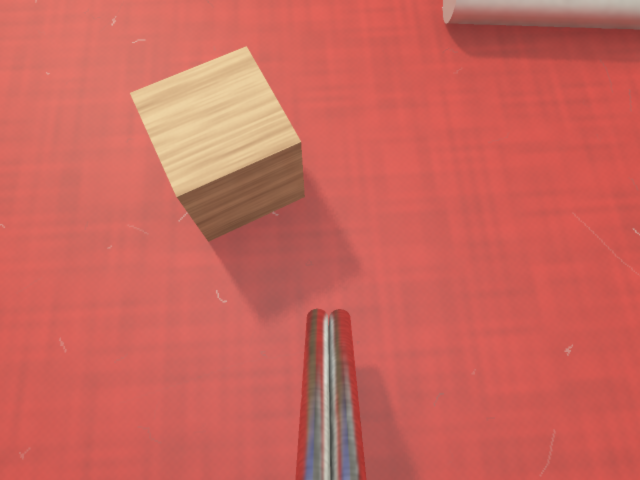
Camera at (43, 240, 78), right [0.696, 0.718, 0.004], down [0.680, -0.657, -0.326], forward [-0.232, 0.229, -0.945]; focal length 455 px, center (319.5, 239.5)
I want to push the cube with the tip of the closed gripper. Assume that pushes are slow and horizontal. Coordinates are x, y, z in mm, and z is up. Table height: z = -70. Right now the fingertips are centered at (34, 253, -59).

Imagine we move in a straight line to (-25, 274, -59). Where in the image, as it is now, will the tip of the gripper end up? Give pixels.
(249, 170)

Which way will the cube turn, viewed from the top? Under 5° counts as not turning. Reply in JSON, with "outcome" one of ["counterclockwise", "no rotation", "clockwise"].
{"outcome": "counterclockwise"}

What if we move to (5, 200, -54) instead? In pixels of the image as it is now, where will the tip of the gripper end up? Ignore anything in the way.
(114, 398)

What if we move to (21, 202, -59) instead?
(161, 438)

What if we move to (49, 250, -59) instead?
(357, 390)

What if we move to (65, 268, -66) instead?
(436, 385)

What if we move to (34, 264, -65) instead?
(351, 320)

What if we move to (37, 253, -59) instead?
(335, 350)
